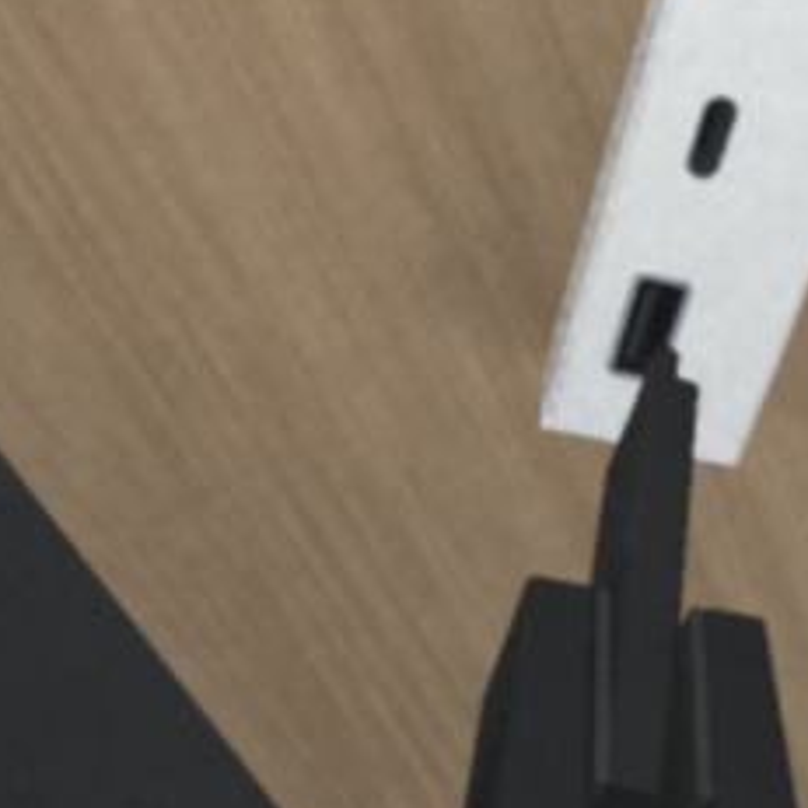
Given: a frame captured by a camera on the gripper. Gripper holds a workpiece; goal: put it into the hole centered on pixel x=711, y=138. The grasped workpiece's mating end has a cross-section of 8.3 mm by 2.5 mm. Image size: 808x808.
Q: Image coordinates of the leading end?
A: (657, 377)
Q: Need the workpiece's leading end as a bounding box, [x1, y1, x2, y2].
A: [635, 344, 679, 408]
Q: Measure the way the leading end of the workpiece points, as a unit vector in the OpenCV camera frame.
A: [0.09, -0.68, 0.73]
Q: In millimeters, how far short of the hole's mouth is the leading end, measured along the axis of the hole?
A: 22.8 mm
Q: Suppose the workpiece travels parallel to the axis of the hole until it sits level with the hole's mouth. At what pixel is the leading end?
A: (654, 248)
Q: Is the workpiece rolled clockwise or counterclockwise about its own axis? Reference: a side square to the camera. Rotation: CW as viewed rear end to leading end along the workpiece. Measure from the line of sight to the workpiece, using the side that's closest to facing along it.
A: Clockwise
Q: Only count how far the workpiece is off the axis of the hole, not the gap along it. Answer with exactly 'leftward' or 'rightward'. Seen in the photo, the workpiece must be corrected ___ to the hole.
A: rightward
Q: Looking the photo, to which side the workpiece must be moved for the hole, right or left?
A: Right
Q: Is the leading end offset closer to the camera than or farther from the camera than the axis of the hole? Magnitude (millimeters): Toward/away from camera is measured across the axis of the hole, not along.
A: Farther, 12.4 mm
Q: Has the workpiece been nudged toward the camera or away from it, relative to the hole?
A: Away from it
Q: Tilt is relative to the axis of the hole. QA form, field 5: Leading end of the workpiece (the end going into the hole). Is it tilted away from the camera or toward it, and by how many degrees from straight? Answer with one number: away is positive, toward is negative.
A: -4°
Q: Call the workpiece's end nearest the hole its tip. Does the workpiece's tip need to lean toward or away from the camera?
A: It needs to lean away from the camera.
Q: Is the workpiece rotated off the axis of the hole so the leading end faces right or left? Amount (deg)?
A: Right, 5°
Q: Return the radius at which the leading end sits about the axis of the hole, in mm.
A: 14.0 mm
